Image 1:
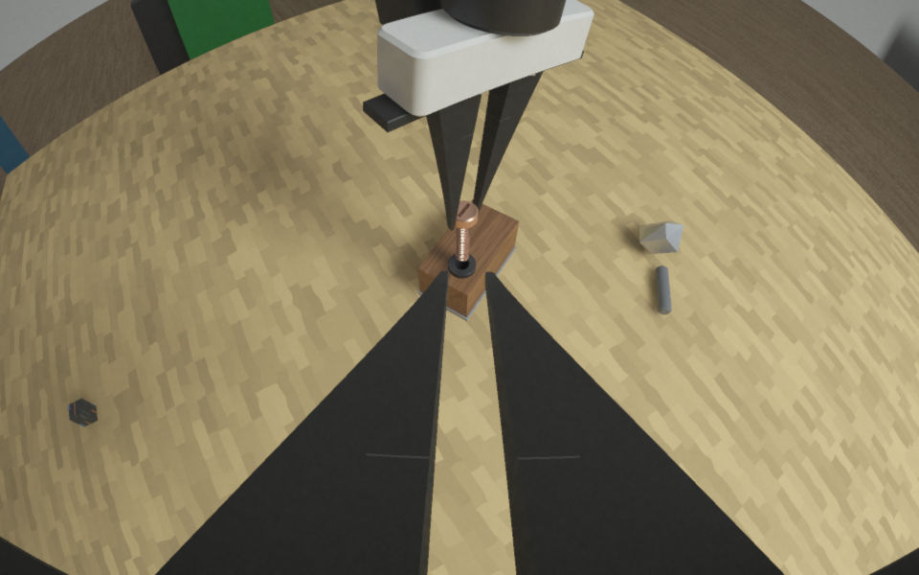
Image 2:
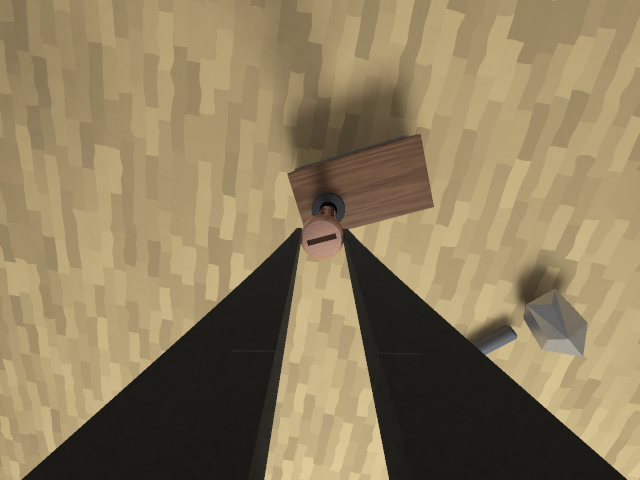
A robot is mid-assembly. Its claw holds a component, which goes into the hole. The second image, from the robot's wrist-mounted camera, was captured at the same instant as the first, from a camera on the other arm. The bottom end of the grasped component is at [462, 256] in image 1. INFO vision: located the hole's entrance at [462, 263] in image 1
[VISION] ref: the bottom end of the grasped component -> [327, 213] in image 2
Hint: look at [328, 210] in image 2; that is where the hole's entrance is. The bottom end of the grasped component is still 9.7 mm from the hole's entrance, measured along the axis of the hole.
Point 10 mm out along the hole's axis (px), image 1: [462, 256]
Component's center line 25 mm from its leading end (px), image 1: [463, 236]
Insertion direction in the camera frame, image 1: [-0.02, 0.51, 0.86]
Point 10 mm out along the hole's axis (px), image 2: [327, 213]
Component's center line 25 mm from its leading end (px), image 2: [325, 223]
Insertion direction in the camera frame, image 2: [0.07, -0.30, 0.95]
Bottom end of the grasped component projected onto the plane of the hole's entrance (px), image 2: [328, 210]
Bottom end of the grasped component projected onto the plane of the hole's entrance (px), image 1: [462, 263]
